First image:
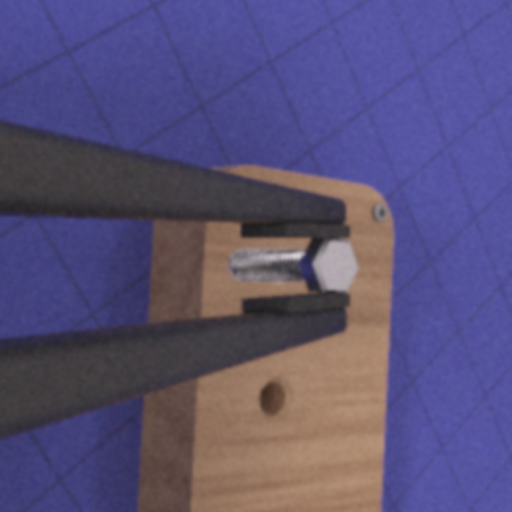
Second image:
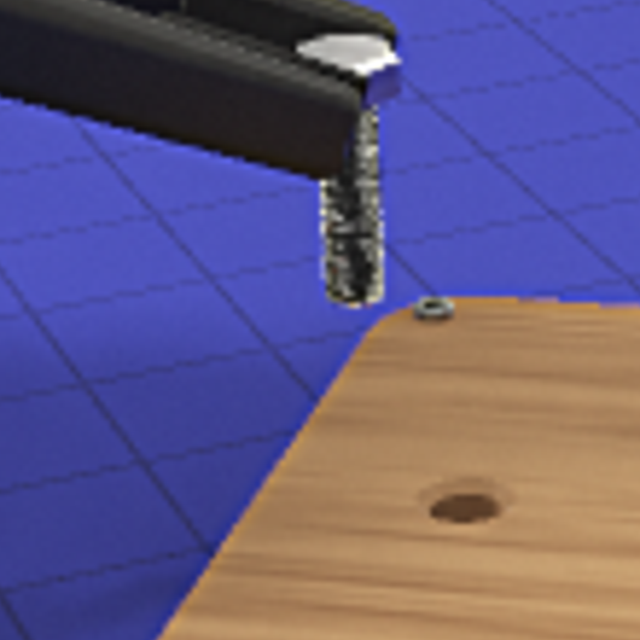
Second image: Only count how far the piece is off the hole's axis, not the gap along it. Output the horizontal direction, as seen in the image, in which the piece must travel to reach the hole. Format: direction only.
right
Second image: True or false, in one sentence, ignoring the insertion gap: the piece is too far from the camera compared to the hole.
True, it is too far from the camera.
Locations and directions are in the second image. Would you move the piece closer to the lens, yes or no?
Yes
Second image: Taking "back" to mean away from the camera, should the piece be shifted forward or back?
forward
